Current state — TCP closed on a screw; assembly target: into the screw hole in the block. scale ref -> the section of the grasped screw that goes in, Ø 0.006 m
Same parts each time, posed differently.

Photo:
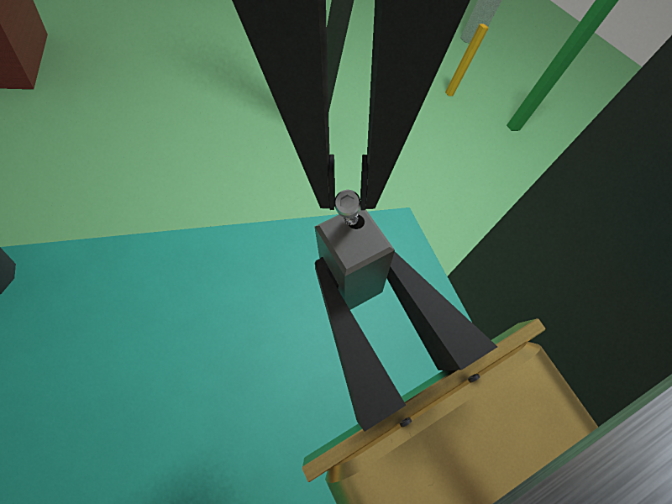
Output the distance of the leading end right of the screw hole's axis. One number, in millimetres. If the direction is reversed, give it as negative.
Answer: -2.1
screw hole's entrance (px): (356, 221)
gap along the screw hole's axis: 2.5 mm

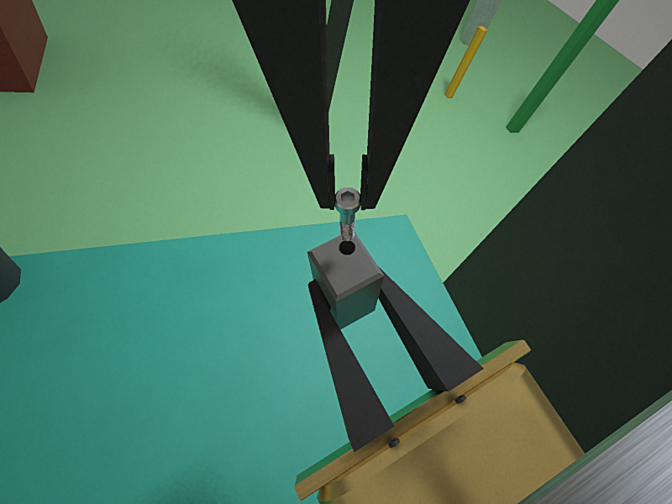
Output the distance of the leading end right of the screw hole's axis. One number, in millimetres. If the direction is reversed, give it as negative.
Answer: 0.0
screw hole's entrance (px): (347, 247)
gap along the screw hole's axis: 11.2 mm

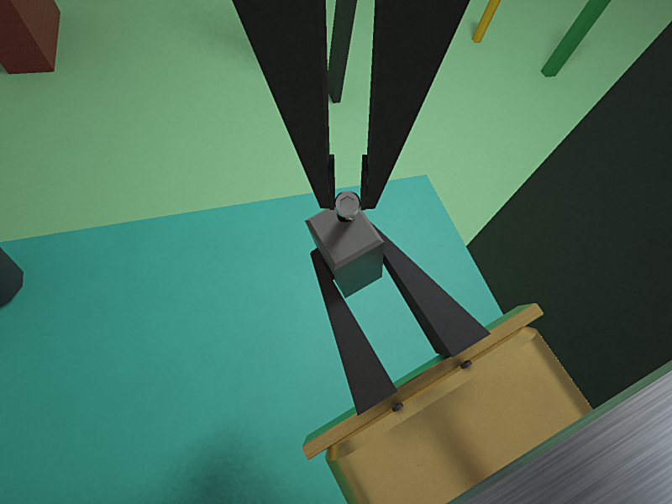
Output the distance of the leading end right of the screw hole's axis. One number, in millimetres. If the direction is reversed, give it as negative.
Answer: 2.2
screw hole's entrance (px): (345, 214)
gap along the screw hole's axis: 1.5 mm

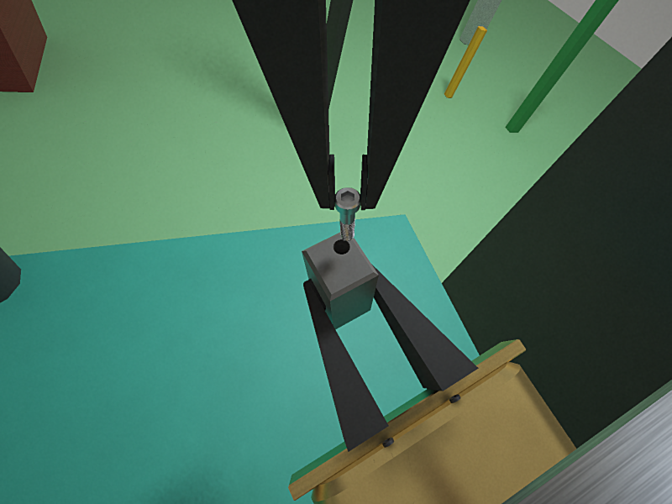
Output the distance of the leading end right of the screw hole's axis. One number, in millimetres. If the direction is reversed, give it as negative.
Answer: 2.4
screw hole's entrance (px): (341, 246)
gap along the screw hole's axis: 10.8 mm

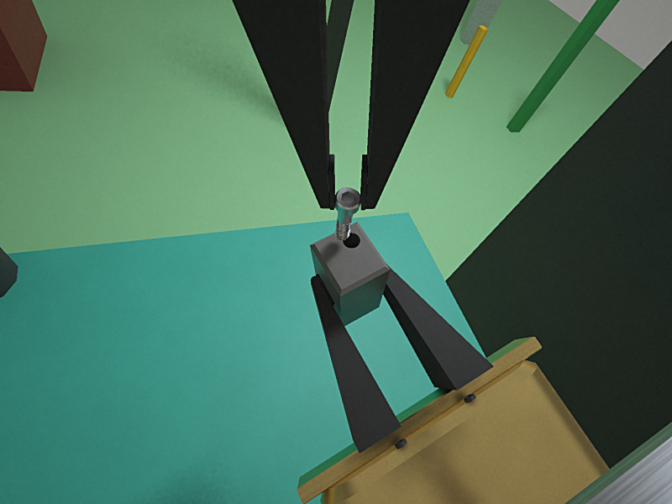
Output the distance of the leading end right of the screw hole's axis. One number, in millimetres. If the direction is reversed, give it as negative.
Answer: -4.1
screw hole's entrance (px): (351, 240)
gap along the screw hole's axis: 4.7 mm

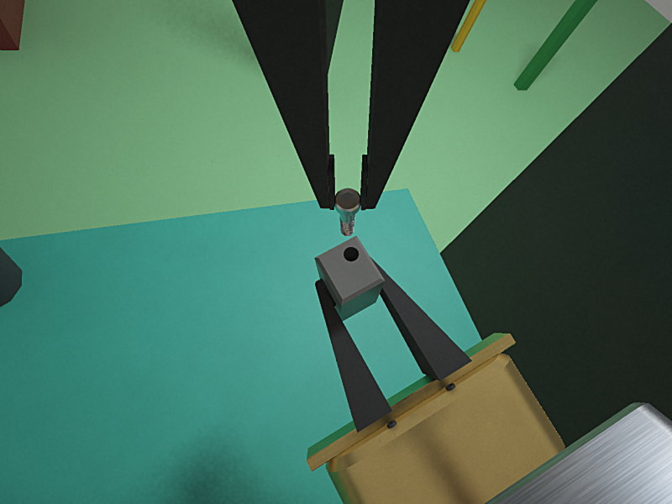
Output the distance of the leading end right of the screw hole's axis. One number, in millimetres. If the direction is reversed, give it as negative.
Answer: -2.1
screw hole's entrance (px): (351, 254)
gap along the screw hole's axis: 24.3 mm

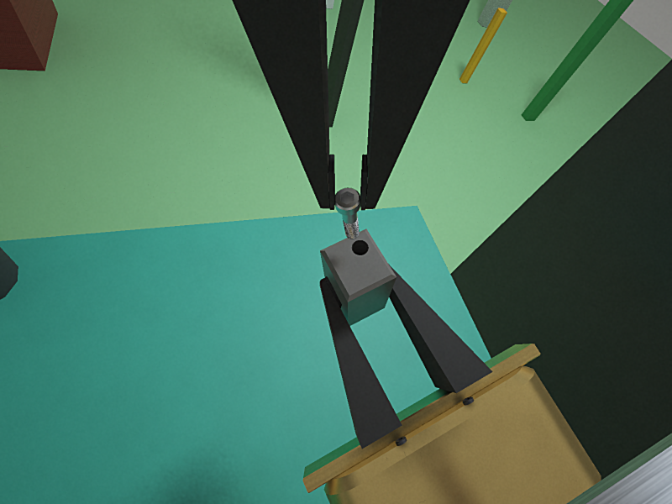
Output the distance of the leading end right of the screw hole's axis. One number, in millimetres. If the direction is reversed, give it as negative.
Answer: -3.7
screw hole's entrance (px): (360, 247)
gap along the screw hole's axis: 11.1 mm

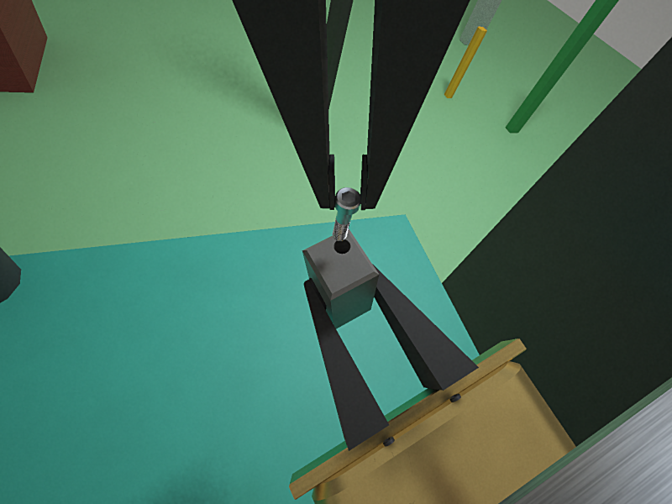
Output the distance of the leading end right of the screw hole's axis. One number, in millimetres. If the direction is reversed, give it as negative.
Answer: -1.1
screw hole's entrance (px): (342, 246)
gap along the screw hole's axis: 11.1 mm
